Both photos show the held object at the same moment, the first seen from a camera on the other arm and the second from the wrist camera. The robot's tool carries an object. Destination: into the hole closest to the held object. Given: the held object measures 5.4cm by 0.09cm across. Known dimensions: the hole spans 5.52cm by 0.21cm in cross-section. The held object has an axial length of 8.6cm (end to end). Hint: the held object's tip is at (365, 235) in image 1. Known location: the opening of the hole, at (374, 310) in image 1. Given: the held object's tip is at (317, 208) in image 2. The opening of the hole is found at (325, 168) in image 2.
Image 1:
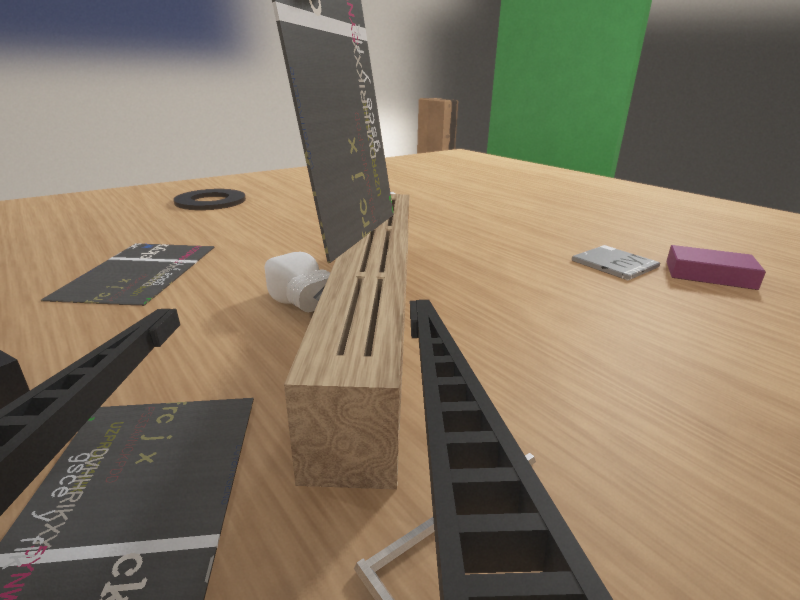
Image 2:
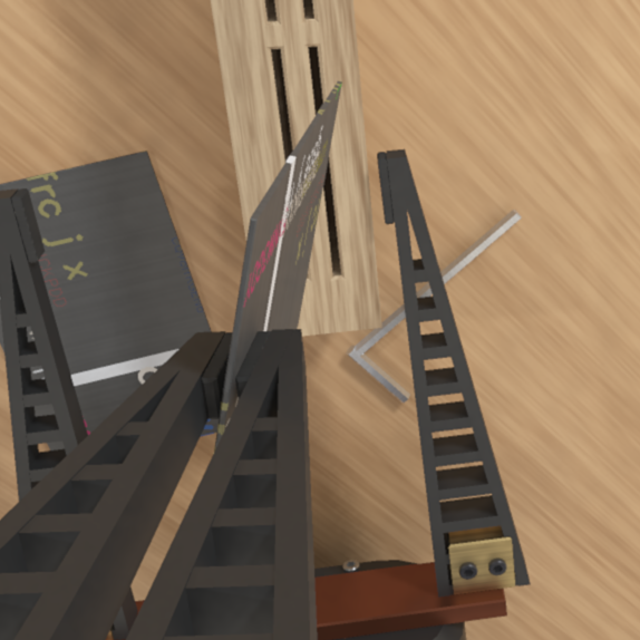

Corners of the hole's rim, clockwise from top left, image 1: (377, 277), (382, 277), (370, 354), (363, 354)
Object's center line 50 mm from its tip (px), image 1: (334, 59)
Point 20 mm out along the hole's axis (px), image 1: (374, 254)
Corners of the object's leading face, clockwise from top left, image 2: (336, 87), (341, 88), (299, 319), (295, 318)
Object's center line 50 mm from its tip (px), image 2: (273, 302)
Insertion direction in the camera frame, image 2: [-0.17, -0.46, 0.87]
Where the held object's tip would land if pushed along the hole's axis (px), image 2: (313, 166)
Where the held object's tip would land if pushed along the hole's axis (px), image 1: (367, 309)

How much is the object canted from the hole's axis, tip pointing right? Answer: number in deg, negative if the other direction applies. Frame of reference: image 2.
10

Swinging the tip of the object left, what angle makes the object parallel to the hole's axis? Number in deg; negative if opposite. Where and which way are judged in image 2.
10

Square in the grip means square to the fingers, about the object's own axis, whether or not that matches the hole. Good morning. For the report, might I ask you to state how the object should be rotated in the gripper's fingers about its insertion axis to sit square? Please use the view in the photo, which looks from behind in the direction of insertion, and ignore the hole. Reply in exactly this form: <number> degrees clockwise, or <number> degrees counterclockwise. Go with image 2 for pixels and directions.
15 degrees counterclockwise

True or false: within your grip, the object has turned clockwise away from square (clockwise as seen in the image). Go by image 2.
True

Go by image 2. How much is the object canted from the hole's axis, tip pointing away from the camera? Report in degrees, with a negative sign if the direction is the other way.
4

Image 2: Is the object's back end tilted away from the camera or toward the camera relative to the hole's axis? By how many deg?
Toward, 4 degrees

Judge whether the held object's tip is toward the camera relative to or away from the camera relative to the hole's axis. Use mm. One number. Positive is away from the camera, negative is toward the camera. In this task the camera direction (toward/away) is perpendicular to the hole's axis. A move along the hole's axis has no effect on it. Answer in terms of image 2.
-0.6

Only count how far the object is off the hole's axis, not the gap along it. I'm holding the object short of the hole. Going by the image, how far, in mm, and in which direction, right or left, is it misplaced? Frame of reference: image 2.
2.6 mm, left

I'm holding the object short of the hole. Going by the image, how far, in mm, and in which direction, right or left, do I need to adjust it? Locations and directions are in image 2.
2.6 mm, right

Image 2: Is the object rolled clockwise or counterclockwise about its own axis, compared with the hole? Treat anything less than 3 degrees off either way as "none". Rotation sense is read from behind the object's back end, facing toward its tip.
Clockwise

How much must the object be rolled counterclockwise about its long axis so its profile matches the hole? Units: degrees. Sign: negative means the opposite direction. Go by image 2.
15
